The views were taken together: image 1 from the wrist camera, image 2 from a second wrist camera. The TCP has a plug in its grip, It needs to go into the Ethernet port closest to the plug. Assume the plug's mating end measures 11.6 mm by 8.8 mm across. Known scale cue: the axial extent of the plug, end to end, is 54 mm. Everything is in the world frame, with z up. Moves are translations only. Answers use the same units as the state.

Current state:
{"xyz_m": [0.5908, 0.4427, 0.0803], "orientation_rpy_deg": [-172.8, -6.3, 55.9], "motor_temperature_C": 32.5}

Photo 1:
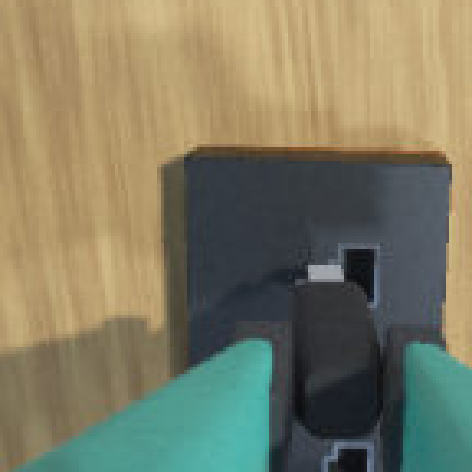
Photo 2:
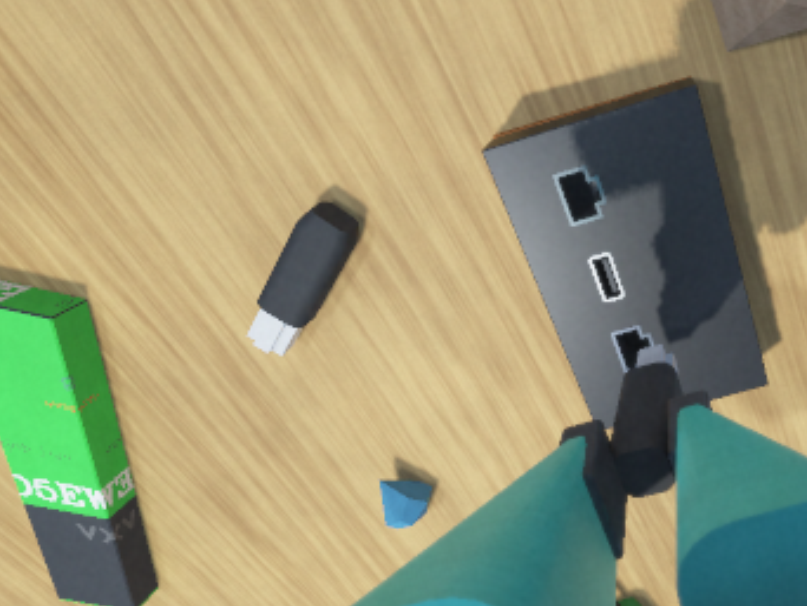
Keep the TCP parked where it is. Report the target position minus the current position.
[0.0000, 0.0000, 0.0000]
